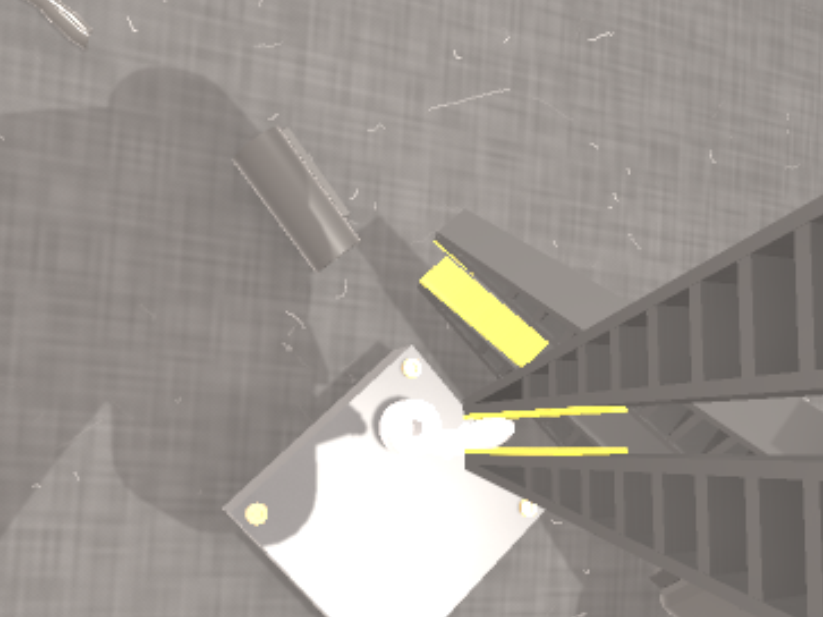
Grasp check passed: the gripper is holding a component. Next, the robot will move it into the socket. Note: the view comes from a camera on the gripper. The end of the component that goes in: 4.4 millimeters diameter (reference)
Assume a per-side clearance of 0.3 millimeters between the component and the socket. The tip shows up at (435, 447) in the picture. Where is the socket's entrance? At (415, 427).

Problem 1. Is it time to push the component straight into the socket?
No. Swing the component's tail end 6 degrees toward the bottom of the picture, pivoting on its tip. Shift the component 6 mm toward the top of the picture and 4 mm further from the camera. Then guide it straight in.

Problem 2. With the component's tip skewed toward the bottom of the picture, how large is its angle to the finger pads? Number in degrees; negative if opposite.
6
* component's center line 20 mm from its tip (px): (463, 439)
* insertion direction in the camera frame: [-0.36, 0.02, 0.93]
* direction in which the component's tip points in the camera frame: [-0.35, 0.13, 0.93]
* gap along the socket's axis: 28 mm
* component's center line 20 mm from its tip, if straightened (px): (464, 448)
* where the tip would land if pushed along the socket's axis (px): (402, 446)
